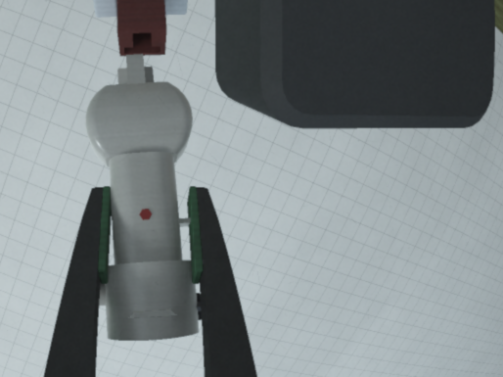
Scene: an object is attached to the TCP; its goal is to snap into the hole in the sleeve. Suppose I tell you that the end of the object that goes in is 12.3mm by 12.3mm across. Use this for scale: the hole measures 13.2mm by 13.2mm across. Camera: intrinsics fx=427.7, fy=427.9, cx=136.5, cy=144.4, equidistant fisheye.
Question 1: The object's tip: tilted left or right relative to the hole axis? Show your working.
Tip at (134, 63)
50 mm back along its center line: (144, 207)
If it were straight, that would be at (138, 207)
The difference has a component of 5.8 px right
At about 3.29 px/mm, that's 5.8 / 3.29 = 1.8 mm
Its tail end leans asin(1.8 / 50) = 2° that way, so its tip points left
Answer: Left
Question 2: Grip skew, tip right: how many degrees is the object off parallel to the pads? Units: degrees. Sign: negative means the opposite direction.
-4
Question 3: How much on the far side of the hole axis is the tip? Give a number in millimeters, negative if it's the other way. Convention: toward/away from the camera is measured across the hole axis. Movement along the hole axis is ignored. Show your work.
Tip at (134, 63), hole at (142, 43)
Gap along the axis ≈ 7.8 mm
Pushed straight in, it lands at (134, 44)
Its miss has a component of 0.8 px farther from the camera
Scale that way ≈ 1.52 px/mm
Offset = 0.8 / 1.52 = 0.5 mm
Answer: 0.5
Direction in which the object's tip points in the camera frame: [-0.06, -0.94, 0.33]
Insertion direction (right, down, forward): [-0.03, -0.94, 0.33]
